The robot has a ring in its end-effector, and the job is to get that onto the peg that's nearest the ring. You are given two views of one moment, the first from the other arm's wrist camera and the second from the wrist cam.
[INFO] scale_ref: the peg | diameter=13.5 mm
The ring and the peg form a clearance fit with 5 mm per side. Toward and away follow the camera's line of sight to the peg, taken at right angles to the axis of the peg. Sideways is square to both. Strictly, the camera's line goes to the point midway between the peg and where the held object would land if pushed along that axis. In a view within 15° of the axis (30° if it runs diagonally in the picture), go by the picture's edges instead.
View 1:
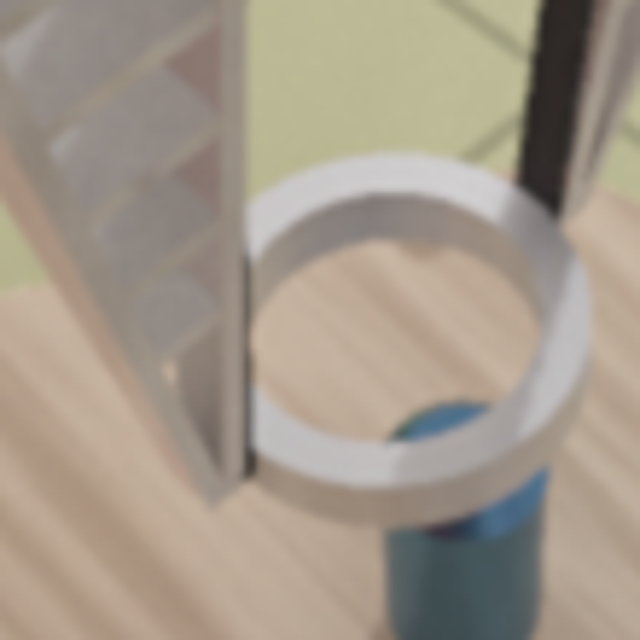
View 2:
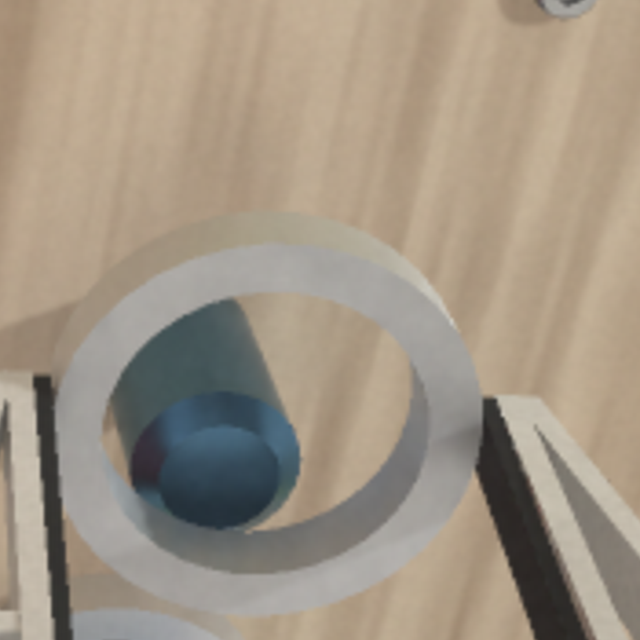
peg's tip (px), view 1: (463, 455)
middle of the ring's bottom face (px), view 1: (393, 361)
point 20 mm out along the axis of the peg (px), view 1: (463, 299)
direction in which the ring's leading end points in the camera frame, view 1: [0.02, 0.48, 0.88]
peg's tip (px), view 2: (219, 479)
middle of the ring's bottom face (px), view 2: (251, 398)
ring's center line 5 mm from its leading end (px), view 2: (261, 429)
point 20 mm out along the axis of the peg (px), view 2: (267, 623)
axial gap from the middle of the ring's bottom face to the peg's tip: 2.9 mm
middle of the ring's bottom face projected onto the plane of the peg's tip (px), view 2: (244, 380)
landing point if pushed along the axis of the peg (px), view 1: (394, 382)
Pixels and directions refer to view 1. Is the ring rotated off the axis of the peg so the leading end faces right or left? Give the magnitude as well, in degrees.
right, 2°
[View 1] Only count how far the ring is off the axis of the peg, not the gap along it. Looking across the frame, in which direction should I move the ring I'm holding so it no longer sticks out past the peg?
To the right.
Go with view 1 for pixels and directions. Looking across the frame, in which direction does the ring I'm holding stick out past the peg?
To the left.
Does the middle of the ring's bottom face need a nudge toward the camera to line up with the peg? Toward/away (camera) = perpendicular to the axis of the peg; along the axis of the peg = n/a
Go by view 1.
yes
